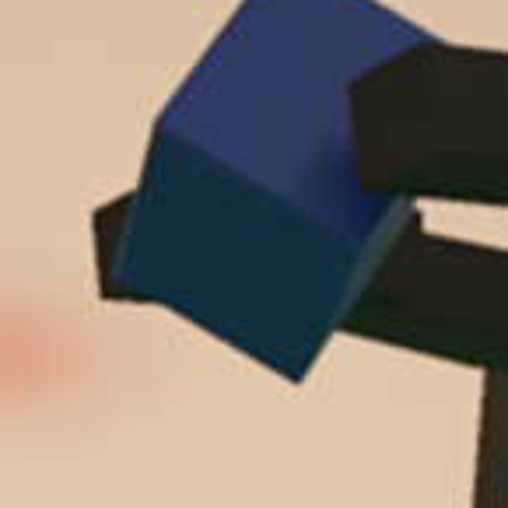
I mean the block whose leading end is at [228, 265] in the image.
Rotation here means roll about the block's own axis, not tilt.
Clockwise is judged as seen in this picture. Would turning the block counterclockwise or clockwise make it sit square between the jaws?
clockwise
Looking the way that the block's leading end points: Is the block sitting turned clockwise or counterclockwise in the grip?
clockwise
